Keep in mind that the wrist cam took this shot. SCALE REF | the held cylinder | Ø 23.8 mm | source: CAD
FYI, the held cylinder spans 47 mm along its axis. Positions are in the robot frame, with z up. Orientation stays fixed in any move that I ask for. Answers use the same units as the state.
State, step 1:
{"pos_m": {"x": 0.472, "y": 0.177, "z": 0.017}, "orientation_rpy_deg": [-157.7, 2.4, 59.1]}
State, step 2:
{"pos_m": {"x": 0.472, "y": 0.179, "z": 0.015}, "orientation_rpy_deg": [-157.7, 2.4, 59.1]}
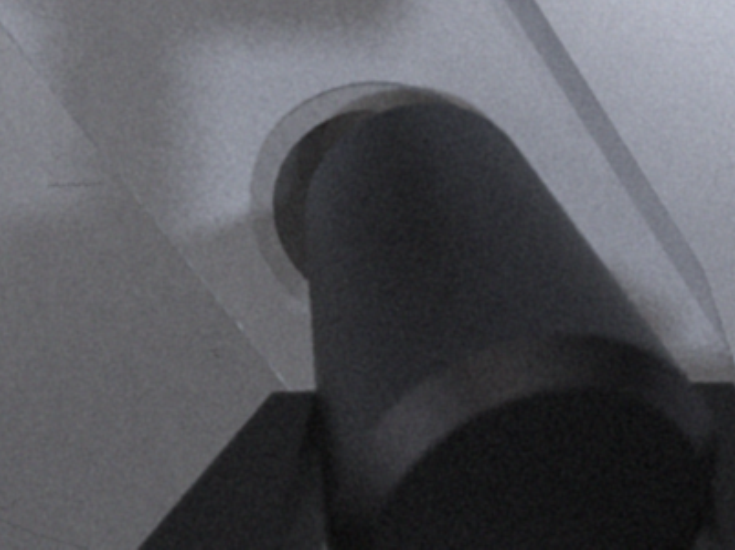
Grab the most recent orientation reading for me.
[-157.7, 2.4, 59.1]

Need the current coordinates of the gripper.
{"x": 0.472, "y": 0.179, "z": 0.015}

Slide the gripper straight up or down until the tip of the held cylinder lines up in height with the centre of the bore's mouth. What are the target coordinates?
{"x": 0.472, "y": 0.179, "z": 0.009}
